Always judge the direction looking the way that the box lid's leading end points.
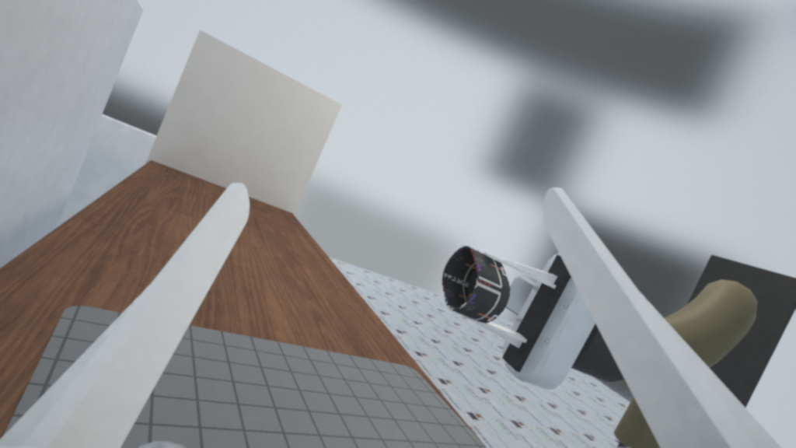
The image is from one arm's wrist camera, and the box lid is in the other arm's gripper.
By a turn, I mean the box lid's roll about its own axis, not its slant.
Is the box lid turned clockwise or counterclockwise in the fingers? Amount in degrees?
29° counterclockwise

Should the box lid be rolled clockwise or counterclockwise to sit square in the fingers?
clockwise
